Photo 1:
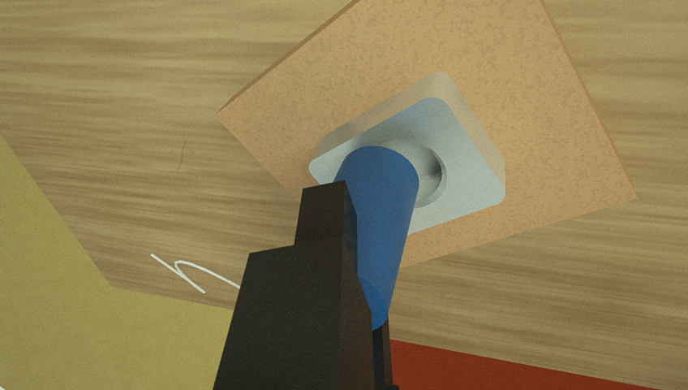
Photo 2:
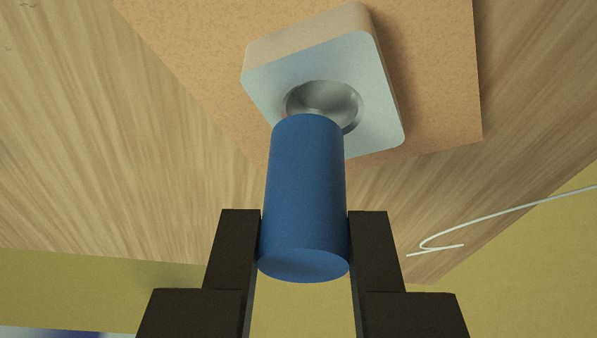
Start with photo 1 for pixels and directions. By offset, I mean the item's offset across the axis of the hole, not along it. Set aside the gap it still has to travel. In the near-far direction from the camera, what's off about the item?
It's too near the camera.
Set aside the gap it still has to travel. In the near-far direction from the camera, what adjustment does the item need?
Move it farther from the camera.
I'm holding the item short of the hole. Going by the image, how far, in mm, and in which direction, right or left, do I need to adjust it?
7.5 mm, right
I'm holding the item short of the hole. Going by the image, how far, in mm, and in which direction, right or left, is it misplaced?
7.5 mm, left
